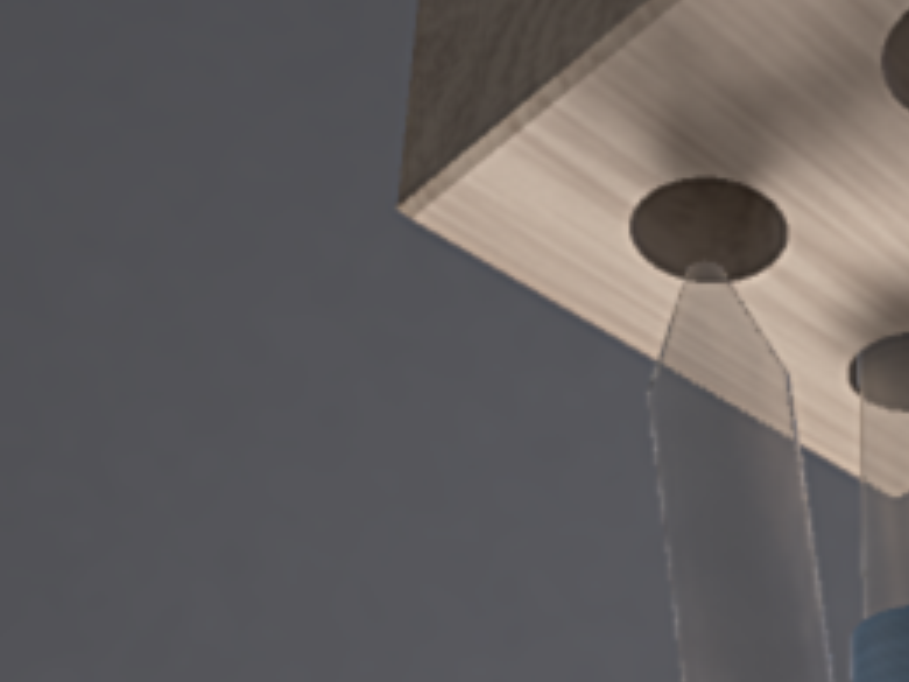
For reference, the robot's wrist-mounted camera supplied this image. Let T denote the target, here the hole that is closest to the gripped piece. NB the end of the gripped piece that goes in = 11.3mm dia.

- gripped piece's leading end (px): (703, 271)
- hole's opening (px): (709, 233)
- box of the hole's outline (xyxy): [629, 177, 788, 283]
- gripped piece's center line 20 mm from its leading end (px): (734, 503)
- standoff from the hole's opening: 8.7 mm
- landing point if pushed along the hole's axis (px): (705, 182)
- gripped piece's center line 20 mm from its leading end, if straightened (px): (699, 490)
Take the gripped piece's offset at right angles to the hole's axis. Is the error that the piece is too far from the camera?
No
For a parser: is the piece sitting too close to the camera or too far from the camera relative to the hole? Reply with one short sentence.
It is too close to the camera.
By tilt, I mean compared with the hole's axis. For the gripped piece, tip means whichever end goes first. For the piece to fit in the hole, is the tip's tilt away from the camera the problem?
No
